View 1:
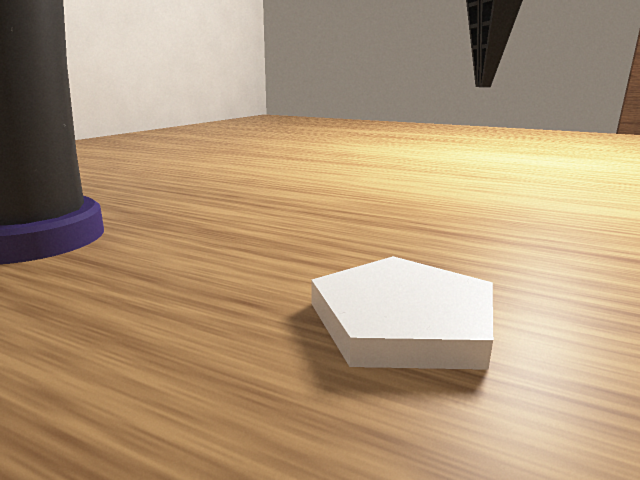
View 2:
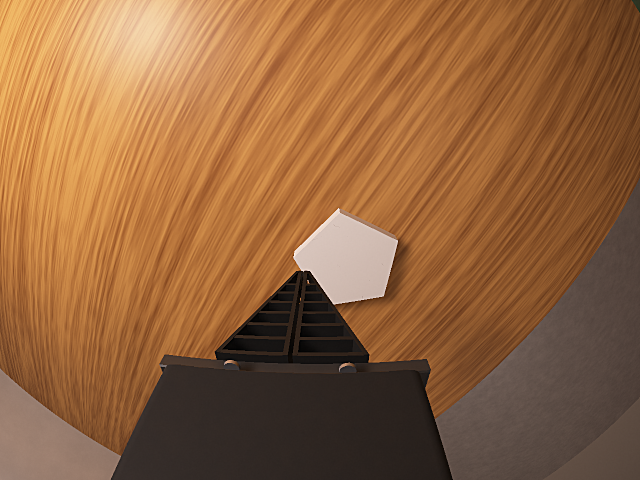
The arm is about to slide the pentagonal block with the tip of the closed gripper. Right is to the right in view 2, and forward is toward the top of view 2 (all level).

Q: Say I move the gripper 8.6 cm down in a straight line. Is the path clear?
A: Yes.
